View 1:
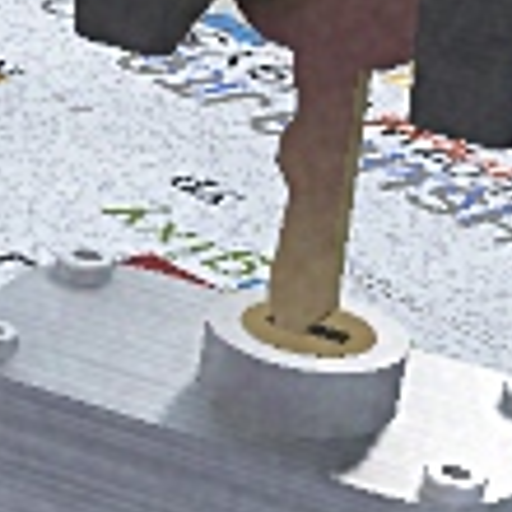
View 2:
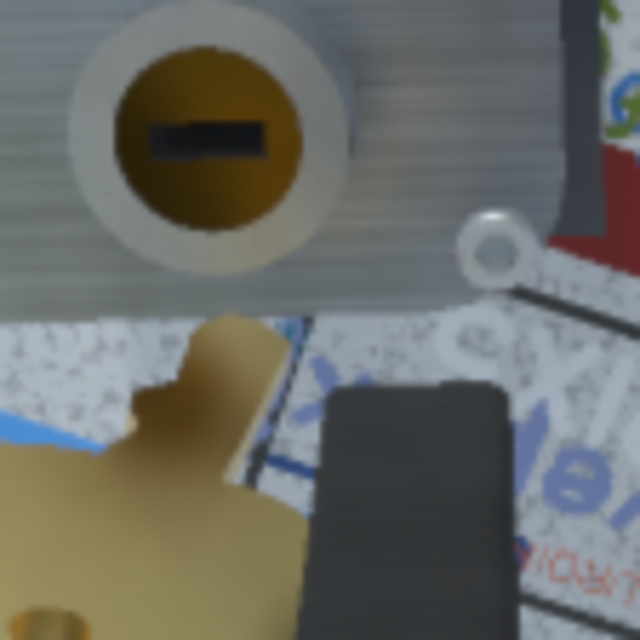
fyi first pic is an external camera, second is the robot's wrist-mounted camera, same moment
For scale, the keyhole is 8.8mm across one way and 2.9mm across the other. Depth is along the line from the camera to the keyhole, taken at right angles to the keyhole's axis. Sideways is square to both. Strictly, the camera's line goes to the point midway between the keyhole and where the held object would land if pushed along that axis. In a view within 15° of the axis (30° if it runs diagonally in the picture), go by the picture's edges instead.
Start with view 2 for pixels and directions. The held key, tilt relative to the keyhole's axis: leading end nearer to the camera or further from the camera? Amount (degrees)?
Further, 1°
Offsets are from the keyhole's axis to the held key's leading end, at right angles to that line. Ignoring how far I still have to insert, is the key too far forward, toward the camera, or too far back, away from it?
It's too far back.
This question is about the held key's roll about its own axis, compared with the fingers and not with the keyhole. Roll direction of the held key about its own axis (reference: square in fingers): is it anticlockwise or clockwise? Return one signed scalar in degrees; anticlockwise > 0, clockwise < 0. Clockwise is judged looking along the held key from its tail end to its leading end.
-13
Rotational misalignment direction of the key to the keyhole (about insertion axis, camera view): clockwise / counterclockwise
clockwise
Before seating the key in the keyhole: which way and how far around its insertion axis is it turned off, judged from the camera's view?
clockwise 13°
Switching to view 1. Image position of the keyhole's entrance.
[308, 328]
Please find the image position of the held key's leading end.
[292, 328]
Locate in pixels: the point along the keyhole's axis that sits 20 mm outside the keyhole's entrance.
[341, 146]
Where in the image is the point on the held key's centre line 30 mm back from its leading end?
[333, 33]
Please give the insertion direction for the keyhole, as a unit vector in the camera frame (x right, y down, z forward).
[-0.11, 0.86, 0.50]
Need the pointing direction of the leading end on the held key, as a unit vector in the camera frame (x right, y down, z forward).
[-0.08, 0.89, 0.45]
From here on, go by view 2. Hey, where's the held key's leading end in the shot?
[241, 332]
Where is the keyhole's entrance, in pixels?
[207, 140]
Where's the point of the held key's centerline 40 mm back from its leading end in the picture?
[87, 590]
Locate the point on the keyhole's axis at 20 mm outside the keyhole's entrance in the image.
[155, 224]
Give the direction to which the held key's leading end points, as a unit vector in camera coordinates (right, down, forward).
[0.09, -0.23, 0.97]
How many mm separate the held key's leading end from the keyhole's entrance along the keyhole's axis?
5.3 mm
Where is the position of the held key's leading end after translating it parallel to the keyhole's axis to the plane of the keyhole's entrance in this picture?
[252, 306]
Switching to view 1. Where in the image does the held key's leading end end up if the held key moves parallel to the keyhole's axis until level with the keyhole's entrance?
[283, 377]
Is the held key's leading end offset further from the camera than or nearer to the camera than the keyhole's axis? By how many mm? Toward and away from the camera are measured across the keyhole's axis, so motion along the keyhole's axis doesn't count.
Nearer, 13.2 mm
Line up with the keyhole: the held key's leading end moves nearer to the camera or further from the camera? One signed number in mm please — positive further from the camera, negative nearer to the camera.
13.2
